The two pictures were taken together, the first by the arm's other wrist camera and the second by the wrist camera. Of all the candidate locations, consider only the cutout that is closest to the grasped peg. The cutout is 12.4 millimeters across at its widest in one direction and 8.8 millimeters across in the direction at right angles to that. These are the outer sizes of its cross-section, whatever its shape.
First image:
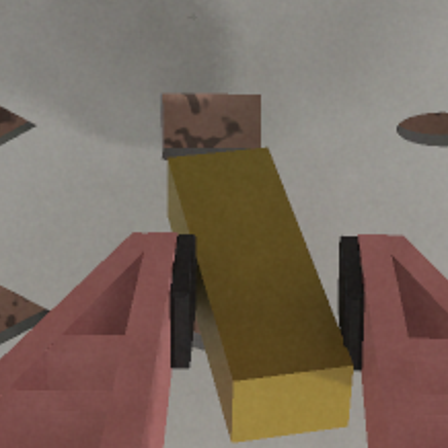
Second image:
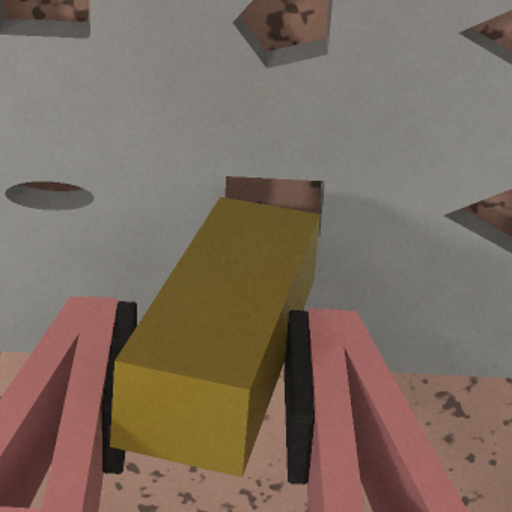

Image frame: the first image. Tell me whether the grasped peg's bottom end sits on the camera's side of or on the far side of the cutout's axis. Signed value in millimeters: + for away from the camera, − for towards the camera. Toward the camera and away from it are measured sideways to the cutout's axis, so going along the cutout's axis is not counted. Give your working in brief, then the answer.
The first image: tip at [217, 181], cutout at [210, 127]
The second image: tip at [266, 238], cutout at [273, 207]
Let g be the gap along the axis, d the offset away from the first image's camera, and s the offset to the right in the first image
s ≈ 1.4 mm
In the first image it looks 6.2 mm out along the axis: 0.36 g + 0.93 d - 0.01 s = 6.2
In the second image it looks 3.6 mm out along the axis: 0.61 g - 0.78 d - 0.14 s = 3.6
Solving: g = 9.9 mm, d = 2.9 mm
Final answer: +2.9
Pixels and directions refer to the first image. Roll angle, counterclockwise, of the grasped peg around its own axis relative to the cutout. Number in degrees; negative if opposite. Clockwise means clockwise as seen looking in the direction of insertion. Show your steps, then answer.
Across its tip, its midline runs from [167, 186] to [266, 175]
Matched to the cutout, that would run from [167, 186] to [266, 175]
So it's rolled about 0°
Final answer: 0
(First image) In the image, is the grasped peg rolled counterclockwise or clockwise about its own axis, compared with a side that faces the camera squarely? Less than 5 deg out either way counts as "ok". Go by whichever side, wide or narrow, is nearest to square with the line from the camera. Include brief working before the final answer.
Across its tip, its midline runs from [167, 186] to [266, 175]
Square to the camera, that would run from [169, 197] to [265, 165]
So it's rolled about 16° clockwise
Final answer: Clockwise
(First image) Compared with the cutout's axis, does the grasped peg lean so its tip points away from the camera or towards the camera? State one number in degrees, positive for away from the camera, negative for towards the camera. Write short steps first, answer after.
Tip at [217, 181]
30 mm back along its center line: [275, 354]
If it were straight, that would be at [206, 299]
The difference has a component of 55.6 px away from the camera
At about 8.82 px/mm, that's 55.6 / 8.82 = 6.3 mm
Its tail end leans asin(6.3 / 30) = 12° that way, so its tip points towards the camera
Final answer: -12
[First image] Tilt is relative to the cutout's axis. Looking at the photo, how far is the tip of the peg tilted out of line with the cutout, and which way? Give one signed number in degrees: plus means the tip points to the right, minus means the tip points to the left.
-15°
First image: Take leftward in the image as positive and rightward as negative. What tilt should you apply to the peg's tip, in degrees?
-15°
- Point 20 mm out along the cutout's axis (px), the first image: [203, 192]
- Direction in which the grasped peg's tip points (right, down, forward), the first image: [-0.22, -0.56, 0.80]
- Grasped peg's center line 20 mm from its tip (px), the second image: [226, 321]
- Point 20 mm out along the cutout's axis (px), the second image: [276, 319]
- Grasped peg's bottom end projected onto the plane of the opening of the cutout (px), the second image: [265, 187]
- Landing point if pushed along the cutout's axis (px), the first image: [220, 149]
